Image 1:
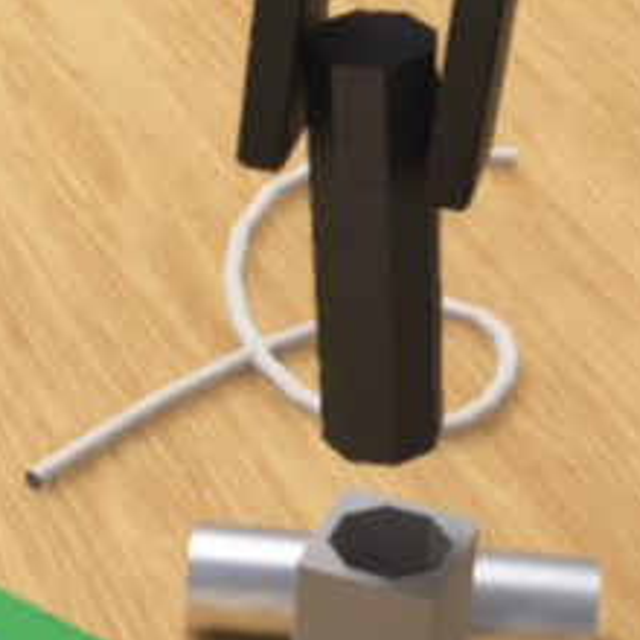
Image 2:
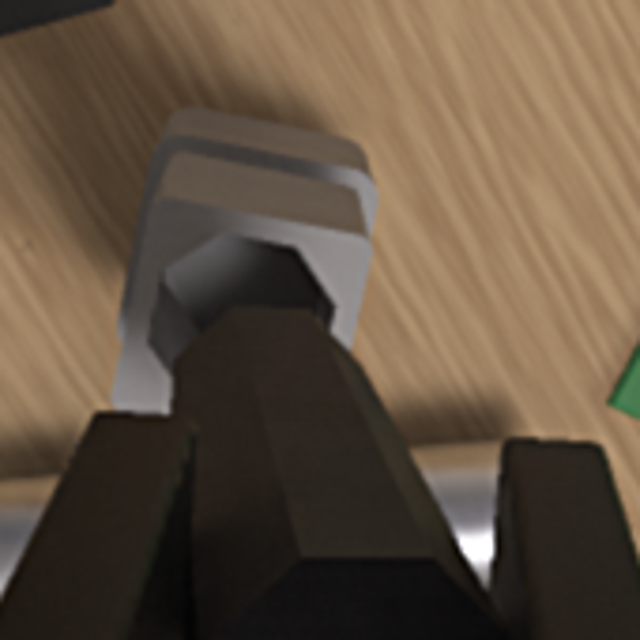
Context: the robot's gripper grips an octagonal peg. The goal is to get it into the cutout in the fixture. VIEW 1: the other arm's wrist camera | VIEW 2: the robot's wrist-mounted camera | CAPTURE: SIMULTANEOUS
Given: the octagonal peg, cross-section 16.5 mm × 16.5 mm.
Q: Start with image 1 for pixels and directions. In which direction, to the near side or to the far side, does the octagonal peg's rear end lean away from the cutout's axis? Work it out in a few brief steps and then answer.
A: If it were straight, the octagonal peg would be seen about 57° from end-on
It's seen about 54° from end-on
Its rear end leans 57 - 54 = 3° to the near side, so its tip points to the far side
So: Near side

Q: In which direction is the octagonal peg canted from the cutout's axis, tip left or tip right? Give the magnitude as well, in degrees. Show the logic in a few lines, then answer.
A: Tip at (382, 431)
50 mm back along its center line: (373, 122)
If it were straight, that would be at (407, 116)
The difference has a component of 34.0 px left
At about 7.58 px/mm, that's 34.0 / 7.58 = 4.5 mm
Its rear end leans asin(4.5 / 50) = 5° that way, so its tip points right
So: Right, 5°

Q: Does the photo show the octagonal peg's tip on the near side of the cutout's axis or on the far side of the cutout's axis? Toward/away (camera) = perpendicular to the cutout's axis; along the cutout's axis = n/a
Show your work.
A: Image 1: tip at (382, 431), cutout at (389, 541)
Image 2: tip at (265, 400), cutout at (241, 324)
Let g be the gap along the axis, d the offset away from image 1's camera, and s the offset to the right in image 1
s ≈ -2.3 mm
In image 1 it looks 15.7 mm out along the axis: 0.81 g + 0.59 d = 15.7
In image 2 it looks 6.4 mm out along the axis: 0.26 g + 0.95 d + 0.17 s = 6.4
Solving: g = 17.7 mm, d = 2.3 mm
So: Far side
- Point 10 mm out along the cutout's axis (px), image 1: (394, 485)
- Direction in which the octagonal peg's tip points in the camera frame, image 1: [0.03, 0.82, 0.57]
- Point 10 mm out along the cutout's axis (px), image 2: (239, 353)
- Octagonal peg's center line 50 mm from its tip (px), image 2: (330, 621)
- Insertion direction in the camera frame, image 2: [-0.10, -0.14, 0.99]
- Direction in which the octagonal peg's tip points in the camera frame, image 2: [-0.18, -0.09, 0.98]
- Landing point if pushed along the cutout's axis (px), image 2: (267, 344)
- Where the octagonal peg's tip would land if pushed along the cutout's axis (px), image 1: (374, 531)
